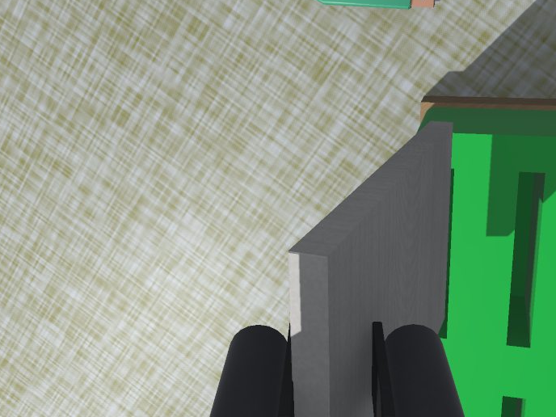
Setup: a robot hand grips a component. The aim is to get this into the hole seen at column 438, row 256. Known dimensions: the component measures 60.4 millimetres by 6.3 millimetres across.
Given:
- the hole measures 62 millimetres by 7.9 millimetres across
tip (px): (438, 223)
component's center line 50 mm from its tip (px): (392, 298)
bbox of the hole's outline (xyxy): [424, 167, 454, 338]
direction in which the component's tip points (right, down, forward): [0.37, -0.27, 0.89]
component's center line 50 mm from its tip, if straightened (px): (422, 302)
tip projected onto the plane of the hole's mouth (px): (443, 195)
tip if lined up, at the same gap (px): (432, 290)

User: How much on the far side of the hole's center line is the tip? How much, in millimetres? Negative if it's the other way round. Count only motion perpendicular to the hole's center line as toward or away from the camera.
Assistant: -22

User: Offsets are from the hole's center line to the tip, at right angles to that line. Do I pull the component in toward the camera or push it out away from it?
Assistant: Push it out away from the camera, 22 mm.

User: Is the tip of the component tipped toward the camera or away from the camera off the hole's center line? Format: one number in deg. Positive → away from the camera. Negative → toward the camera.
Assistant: -1

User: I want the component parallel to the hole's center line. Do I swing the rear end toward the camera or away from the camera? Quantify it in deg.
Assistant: toward, 1°

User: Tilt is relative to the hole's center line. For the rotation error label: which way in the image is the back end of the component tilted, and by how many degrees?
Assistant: Left, 8°
